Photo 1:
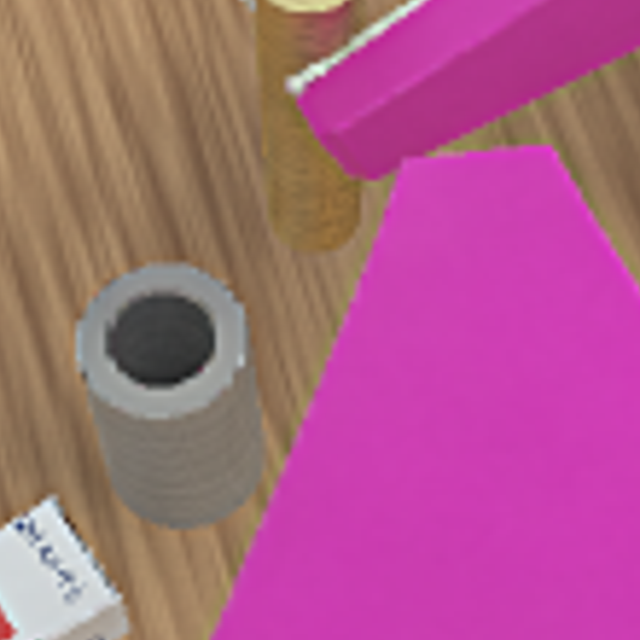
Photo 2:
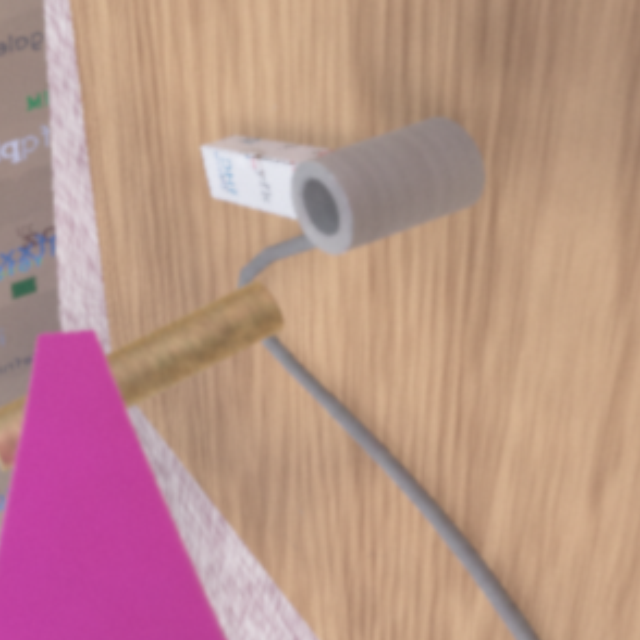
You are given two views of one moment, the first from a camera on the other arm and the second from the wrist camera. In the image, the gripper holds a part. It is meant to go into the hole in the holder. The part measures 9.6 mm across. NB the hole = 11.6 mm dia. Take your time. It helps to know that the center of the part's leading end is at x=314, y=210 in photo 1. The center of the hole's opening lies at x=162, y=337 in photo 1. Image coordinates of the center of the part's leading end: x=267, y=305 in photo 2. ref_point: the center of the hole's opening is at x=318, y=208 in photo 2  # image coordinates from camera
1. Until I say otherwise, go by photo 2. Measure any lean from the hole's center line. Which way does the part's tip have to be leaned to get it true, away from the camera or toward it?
Away
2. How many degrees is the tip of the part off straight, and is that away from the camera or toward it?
5.7°, toward the camera
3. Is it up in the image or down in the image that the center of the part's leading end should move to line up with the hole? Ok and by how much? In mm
13 mm up
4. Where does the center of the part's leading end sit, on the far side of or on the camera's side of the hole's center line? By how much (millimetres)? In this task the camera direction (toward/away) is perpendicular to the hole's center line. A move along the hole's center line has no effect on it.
12 mm to the camera's side
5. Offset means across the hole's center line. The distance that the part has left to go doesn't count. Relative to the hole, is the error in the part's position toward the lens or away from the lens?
Toward the lens
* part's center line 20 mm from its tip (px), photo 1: x=312, y=128
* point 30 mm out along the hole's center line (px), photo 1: x=132, y=196
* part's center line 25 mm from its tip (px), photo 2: x=140, y=369
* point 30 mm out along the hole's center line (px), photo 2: x=180, y=256
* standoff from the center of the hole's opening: 23 mm
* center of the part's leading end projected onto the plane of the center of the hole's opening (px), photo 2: x=380, y=263
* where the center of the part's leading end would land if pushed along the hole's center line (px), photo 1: x=323, y=318
